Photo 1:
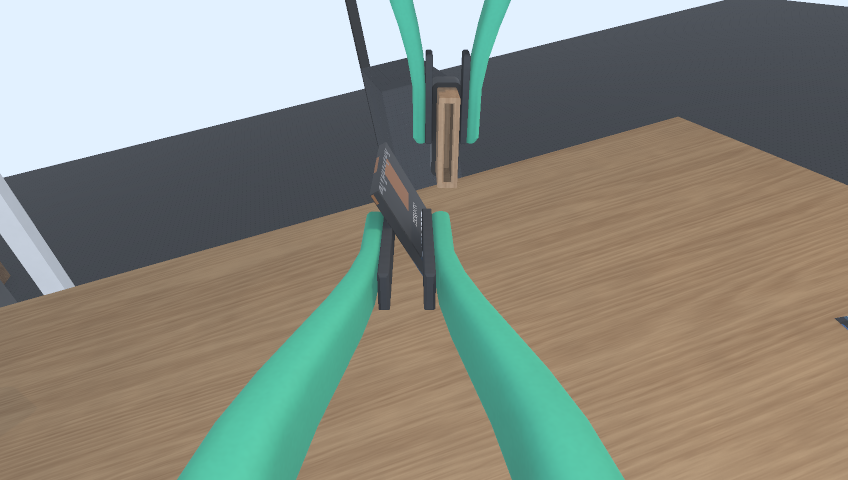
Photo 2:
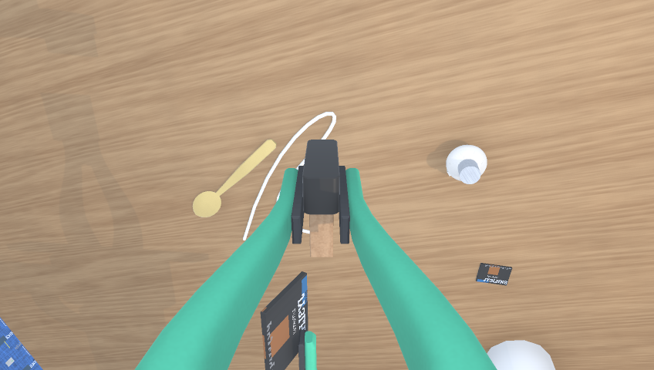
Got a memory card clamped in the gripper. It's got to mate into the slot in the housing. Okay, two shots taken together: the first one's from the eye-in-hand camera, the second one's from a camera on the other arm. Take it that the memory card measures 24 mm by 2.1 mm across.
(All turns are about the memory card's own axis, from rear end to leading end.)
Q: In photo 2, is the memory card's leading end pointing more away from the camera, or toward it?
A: Toward

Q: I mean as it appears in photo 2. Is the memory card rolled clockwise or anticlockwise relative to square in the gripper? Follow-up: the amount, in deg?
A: Clockwise, 29 deg

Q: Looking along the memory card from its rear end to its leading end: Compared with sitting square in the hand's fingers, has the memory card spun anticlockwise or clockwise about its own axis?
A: Anticlockwise

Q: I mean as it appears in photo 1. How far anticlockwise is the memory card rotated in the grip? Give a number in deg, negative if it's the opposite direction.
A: +29

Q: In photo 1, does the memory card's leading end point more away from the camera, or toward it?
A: Away
